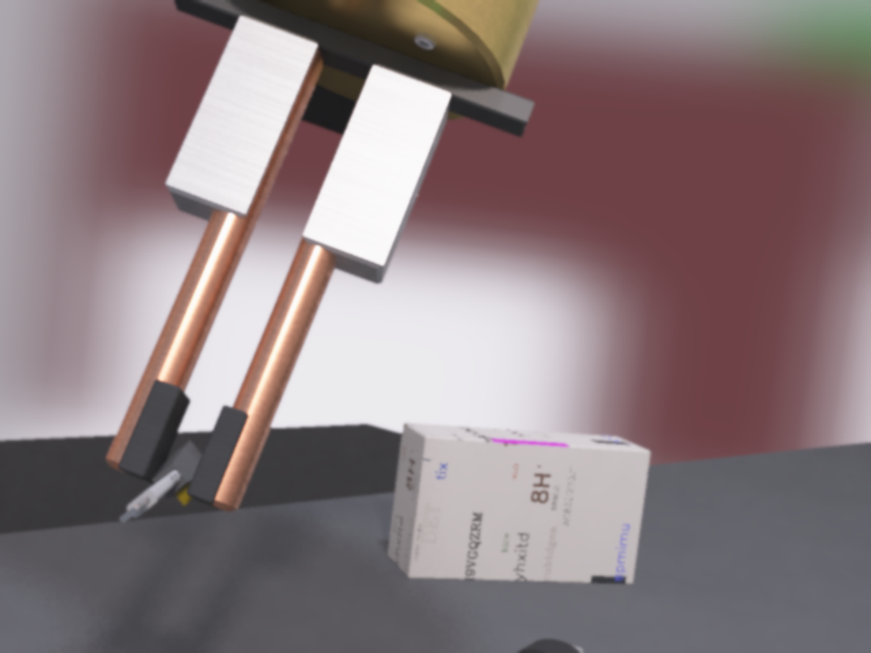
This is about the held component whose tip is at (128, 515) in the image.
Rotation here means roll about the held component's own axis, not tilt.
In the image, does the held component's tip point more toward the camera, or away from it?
Toward
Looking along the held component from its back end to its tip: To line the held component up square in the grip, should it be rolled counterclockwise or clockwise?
Clockwise
